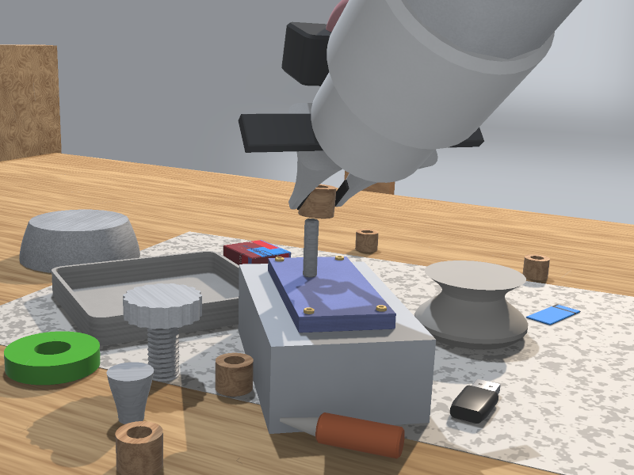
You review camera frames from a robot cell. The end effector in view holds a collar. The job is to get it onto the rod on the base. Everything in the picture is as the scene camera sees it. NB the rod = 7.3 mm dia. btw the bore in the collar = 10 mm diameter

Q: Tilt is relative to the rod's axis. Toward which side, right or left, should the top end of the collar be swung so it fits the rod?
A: left
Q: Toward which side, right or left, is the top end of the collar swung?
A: right
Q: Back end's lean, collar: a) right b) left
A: a
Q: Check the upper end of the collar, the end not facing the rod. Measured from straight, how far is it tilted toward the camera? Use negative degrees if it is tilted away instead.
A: -2.7°
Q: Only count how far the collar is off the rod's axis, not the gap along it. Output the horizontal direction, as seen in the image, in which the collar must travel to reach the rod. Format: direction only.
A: left
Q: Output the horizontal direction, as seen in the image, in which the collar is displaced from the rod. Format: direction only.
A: right
